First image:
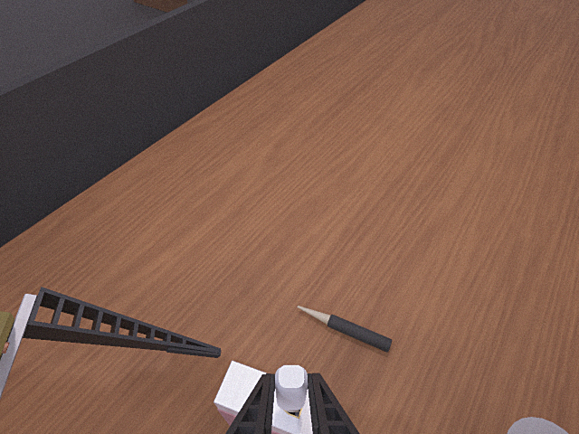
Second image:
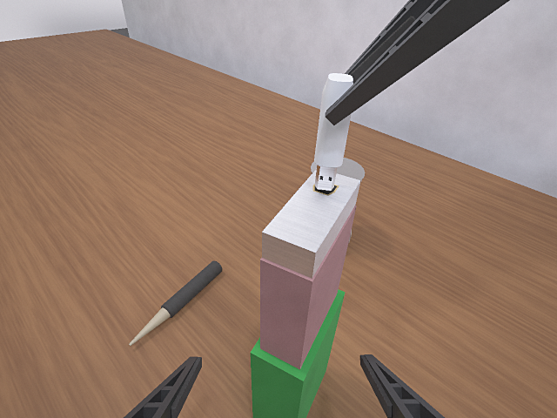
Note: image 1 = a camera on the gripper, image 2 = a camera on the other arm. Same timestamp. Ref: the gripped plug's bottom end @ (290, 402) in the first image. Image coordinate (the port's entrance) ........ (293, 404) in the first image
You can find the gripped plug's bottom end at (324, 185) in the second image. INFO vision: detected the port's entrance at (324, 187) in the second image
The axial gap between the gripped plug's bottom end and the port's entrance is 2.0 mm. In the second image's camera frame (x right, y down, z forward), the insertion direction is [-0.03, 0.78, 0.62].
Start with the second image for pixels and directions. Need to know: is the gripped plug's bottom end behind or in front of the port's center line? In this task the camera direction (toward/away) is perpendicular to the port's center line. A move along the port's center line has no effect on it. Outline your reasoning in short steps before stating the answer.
The second image: tip at (324, 185), port at (324, 187)
The first image: tip at (290, 402), port at (293, 404)
Let g be the gap along the axis, d the offset away from the second image's camera, and s the offset to the right in the second image
s ≈ -0.3 mm
In the second image it looks 1.0 mm out along the axis: 0.83 g + 0.56 d = 1.0
In the first image it looks -1.3 mm across the axis (right is positive): 1.0 d - 0.09 s = -1.3
Solving: g = 2.1 mm, d = -1.3 mm
Answer: in front

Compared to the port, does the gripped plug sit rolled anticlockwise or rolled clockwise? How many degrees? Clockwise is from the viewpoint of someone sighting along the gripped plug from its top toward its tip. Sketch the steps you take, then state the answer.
Across its tip, its midline runs from (314, 184) to (333, 186)
Matched to the port, that would run from (315, 182) to (333, 188)
So it's rolled about 20° anticlockwise
Answer: anticlockwise, 20 degrees

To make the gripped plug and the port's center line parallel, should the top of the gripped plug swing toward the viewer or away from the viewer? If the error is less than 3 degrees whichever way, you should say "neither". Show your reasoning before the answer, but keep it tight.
Tip at (324, 185)
30 mm back along its center line: (334, 116)
If it were straight, that would be at (333, 116)
The difference has a component of 0.8 px away from the viewer
At about 1.09 px/mm, that's 0.8 / 1.09 = 0.7 mm
Its top leans asin(0.7 / 30) = 1° that way, so its tip points toward the viewer
Answer: neither

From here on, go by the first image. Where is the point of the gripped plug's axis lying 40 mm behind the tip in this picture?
(291, 379)

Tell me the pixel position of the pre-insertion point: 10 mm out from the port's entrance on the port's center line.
(293, 399)

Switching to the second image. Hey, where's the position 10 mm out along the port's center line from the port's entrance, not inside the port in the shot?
(327, 167)

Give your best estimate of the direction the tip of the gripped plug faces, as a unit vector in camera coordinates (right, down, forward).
[-0.05, 0.80, 0.60]

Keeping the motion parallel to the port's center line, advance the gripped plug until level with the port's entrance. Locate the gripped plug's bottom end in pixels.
(323, 189)

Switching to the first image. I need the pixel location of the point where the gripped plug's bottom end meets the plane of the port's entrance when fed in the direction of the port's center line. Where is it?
(290, 403)
